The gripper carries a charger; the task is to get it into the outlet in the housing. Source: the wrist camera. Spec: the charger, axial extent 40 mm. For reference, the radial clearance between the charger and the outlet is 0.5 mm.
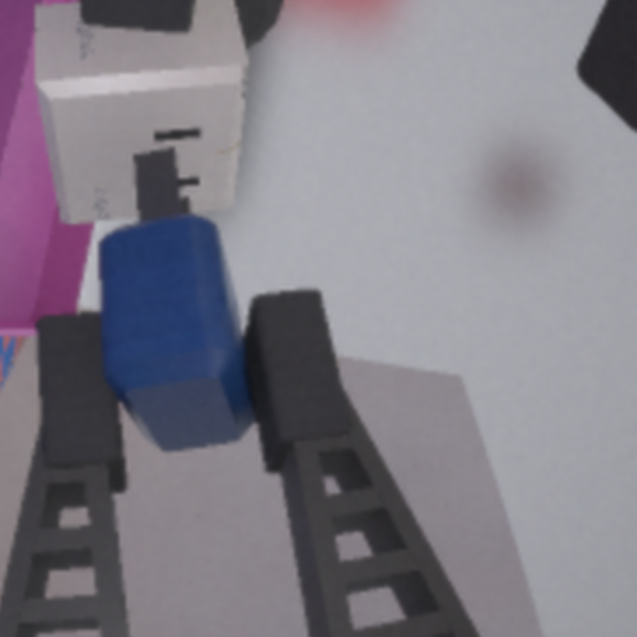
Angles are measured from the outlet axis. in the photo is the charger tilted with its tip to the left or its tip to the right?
right
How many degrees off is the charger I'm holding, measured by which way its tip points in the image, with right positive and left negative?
2°
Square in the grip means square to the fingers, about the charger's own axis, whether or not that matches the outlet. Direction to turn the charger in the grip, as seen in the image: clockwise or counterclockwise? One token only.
clockwise
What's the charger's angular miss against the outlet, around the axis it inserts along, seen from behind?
11 degrees counterclockwise
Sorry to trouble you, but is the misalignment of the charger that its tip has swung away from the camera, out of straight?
Yes
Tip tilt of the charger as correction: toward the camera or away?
As correction, the tip should be tilted 3° toward the camera.
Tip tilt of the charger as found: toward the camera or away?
As found, the tip is tilted 3° away from the camera.
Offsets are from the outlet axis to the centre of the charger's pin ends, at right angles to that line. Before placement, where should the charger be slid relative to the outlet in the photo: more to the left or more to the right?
It should be slid more to the right.
